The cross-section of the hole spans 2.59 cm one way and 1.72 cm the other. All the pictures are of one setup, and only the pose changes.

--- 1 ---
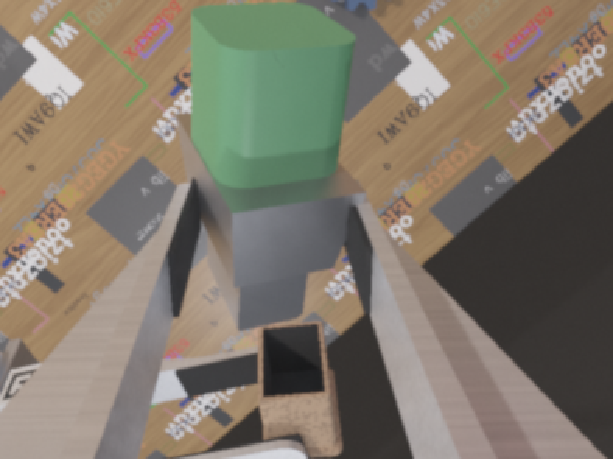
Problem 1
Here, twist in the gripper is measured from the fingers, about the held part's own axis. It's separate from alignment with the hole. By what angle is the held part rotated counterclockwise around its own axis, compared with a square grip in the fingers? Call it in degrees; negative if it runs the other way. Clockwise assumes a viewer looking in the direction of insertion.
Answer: +20
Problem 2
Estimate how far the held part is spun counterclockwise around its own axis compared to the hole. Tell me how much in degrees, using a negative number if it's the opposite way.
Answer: +21
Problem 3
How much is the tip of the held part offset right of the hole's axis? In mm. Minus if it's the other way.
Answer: -7.6

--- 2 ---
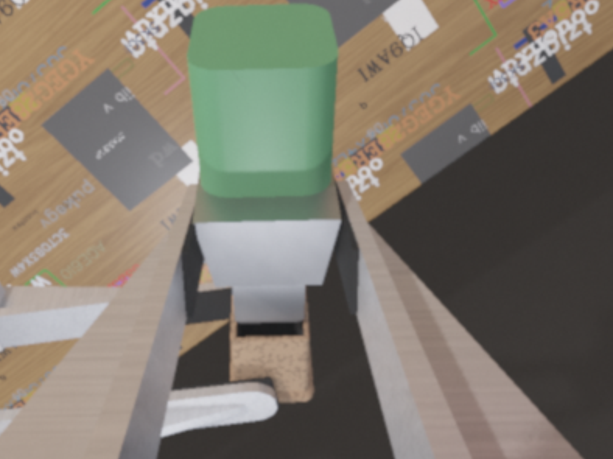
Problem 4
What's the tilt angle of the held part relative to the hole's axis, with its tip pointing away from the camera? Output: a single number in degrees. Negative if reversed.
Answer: 0
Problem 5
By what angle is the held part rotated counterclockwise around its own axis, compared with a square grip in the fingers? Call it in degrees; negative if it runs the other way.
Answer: 0
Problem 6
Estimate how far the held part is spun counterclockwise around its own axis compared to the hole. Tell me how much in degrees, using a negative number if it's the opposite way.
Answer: 0
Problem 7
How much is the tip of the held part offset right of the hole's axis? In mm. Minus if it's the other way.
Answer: 0.0

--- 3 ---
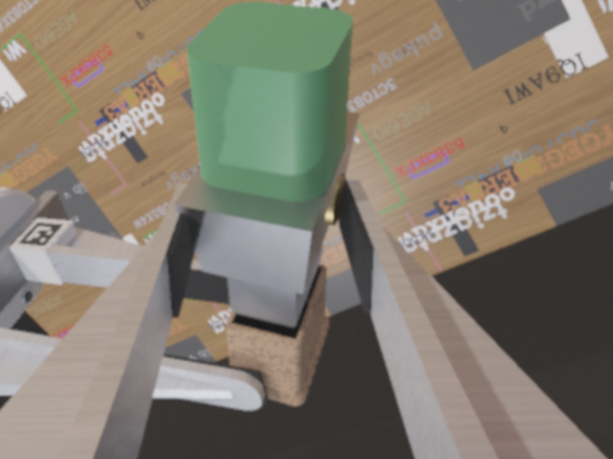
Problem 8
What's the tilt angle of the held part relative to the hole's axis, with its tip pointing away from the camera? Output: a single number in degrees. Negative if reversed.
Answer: 0
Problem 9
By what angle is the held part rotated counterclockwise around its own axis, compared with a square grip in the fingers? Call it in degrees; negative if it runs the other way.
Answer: -19
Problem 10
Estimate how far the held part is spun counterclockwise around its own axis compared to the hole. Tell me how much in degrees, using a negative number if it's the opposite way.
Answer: 0
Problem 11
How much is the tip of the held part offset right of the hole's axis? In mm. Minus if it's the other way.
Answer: 0.0

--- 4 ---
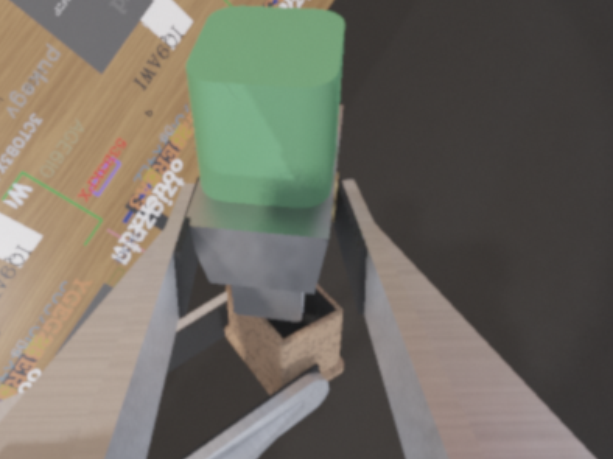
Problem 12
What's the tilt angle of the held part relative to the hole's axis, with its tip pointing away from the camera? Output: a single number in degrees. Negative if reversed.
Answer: +4
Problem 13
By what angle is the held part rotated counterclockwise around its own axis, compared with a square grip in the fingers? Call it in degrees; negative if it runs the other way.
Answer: -10
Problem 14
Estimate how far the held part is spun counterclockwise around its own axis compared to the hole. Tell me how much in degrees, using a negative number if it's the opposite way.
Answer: -42
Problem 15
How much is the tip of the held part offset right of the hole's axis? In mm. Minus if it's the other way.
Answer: -2.0

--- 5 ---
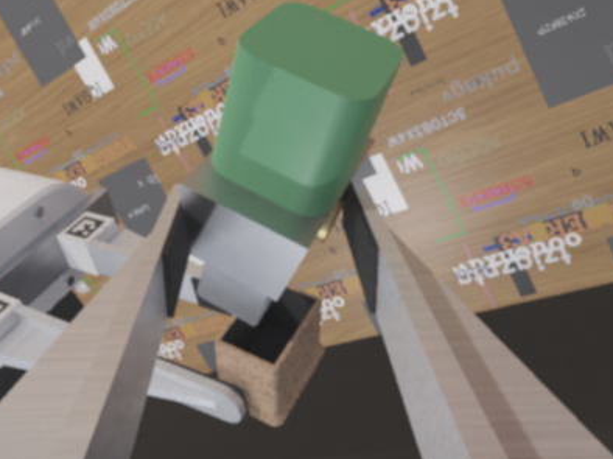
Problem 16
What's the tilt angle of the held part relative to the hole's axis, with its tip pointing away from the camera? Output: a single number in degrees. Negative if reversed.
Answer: +4
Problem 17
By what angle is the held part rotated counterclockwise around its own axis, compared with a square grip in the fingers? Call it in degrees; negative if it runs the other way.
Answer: -26
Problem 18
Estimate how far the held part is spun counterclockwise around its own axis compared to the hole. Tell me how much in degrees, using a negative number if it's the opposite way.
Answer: +4
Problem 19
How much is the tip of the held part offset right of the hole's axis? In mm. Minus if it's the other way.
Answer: -5.8

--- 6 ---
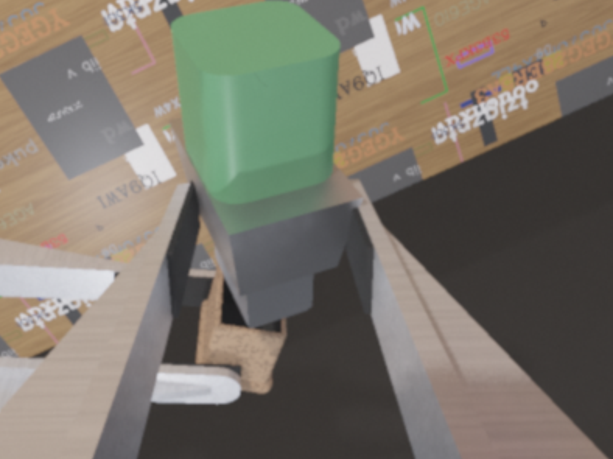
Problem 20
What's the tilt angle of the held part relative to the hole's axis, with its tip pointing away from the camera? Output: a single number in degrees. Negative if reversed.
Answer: +4
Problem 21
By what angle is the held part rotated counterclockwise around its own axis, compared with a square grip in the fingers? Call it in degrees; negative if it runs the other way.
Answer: +21
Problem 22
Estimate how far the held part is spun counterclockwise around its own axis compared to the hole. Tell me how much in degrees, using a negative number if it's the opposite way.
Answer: +21

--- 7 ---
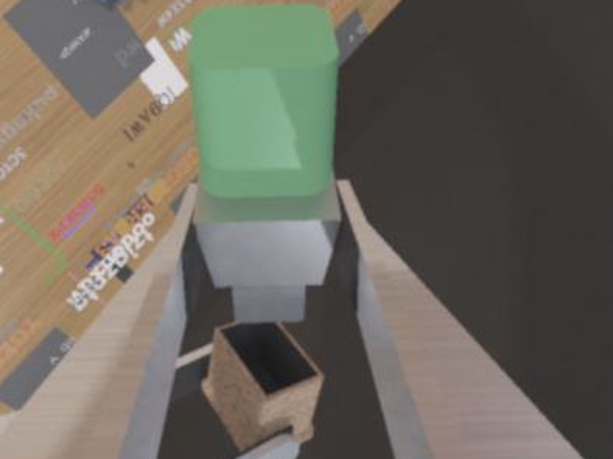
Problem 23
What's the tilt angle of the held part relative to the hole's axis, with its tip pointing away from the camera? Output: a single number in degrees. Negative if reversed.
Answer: +8
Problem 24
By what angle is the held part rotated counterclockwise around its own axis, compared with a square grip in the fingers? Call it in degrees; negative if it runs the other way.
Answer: 0
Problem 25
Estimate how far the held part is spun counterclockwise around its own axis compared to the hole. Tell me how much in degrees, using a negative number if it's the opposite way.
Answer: -31
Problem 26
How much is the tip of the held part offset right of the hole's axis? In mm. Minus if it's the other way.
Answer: -3.1

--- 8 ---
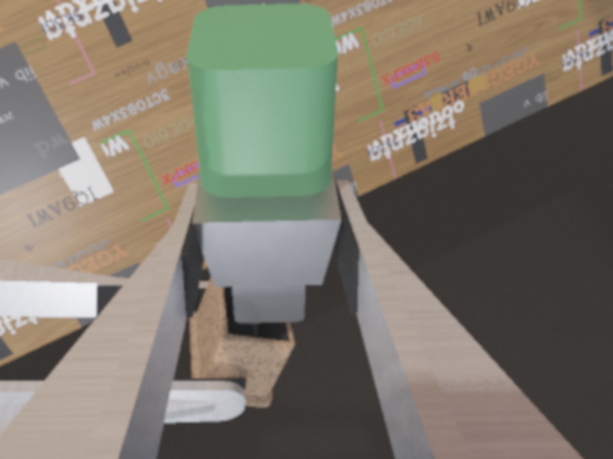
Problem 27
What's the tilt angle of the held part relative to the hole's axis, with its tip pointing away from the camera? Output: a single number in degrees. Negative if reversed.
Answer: +10
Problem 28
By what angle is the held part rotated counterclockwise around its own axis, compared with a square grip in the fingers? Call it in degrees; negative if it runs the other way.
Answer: 0
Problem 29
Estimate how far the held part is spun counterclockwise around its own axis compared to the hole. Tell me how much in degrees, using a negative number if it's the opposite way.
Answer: -7
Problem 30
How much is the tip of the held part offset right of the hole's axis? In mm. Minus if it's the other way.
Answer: +2.2
